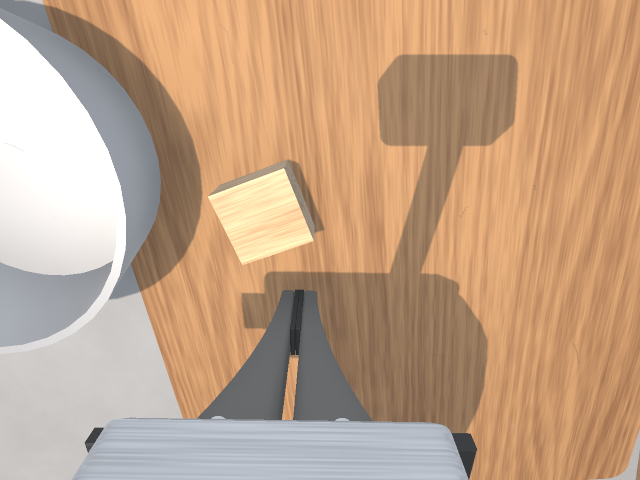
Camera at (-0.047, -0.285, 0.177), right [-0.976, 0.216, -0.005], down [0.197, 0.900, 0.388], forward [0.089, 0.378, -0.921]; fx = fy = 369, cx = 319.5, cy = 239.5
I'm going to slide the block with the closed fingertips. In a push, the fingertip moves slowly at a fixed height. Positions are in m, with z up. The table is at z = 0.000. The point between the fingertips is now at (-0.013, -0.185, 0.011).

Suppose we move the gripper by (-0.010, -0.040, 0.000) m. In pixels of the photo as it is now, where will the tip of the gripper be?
(301, 228)

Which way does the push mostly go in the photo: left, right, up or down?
up

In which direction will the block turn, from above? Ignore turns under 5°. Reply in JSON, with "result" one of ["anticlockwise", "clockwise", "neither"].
{"result": "anticlockwise"}
